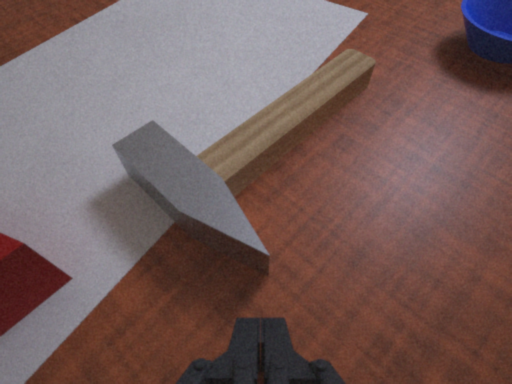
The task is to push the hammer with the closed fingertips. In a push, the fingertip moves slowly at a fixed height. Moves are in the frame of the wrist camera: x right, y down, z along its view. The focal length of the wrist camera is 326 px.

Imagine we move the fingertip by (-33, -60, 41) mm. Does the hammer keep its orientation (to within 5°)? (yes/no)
no

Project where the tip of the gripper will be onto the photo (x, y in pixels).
(202, 197)
